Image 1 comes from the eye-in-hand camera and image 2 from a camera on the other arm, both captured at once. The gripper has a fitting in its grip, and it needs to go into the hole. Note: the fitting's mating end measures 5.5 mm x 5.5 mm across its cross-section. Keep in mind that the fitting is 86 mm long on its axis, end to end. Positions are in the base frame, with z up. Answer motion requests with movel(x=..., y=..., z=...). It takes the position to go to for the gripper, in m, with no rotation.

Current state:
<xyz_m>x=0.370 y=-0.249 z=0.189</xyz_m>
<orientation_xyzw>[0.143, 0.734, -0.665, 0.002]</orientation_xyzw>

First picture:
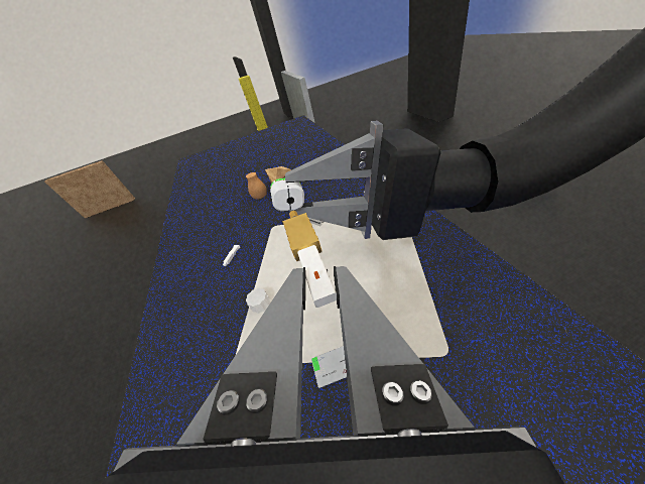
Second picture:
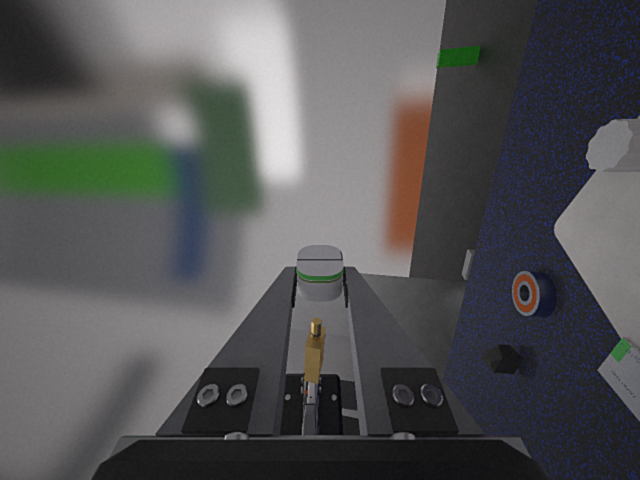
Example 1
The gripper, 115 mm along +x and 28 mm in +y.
movel(x=0.485, y=-0.221, z=0.189)
